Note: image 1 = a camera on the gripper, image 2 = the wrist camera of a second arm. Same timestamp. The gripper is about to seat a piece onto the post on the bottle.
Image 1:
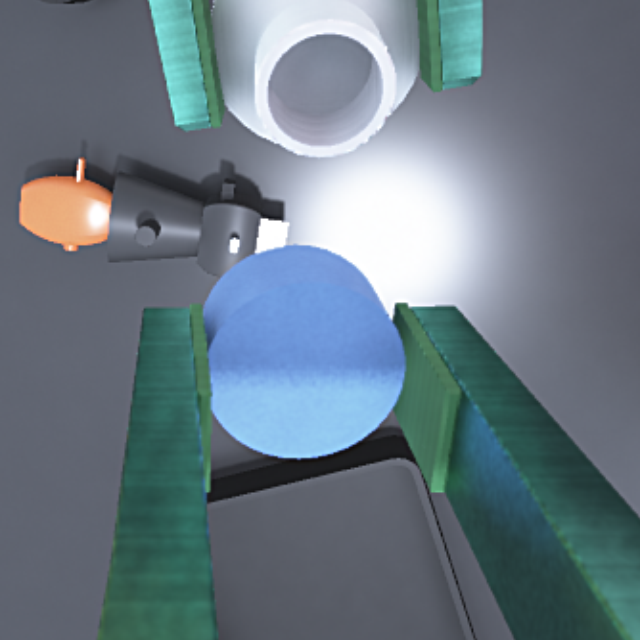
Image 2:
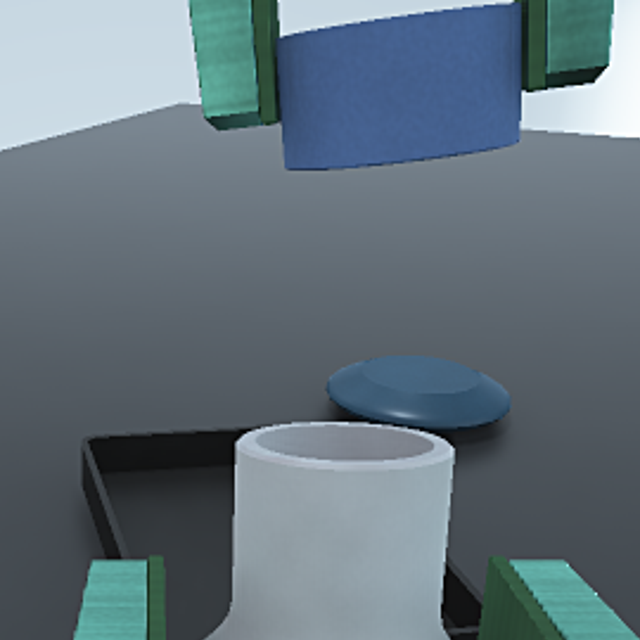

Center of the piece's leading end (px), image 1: (289, 329)
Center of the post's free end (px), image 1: (324, 92)
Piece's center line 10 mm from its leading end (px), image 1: (299, 359)
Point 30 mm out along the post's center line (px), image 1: (337, 156)
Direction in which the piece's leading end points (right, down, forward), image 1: [0.02, -0.43, 0.90]
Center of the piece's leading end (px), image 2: (399, 155)
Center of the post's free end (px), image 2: (343, 441)
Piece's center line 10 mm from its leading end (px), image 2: (396, 64)
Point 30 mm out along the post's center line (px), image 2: (360, 135)
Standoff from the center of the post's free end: 29.1 mm
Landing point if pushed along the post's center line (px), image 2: (383, 398)
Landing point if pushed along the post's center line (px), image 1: (285, 246)
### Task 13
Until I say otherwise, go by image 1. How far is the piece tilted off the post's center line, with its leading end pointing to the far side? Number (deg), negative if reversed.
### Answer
4
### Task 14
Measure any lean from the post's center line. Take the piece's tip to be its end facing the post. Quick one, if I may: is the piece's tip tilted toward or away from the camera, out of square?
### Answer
Away
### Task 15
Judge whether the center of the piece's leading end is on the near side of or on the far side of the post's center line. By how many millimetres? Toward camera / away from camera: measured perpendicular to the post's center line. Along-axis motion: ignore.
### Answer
Far side, 26.6 mm
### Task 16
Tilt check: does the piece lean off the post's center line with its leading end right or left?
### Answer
Left
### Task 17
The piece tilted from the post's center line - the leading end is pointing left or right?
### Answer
Left
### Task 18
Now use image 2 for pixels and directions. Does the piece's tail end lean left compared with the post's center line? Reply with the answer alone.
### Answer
Yes
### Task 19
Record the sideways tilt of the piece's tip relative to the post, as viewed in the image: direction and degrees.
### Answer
Right, 6°
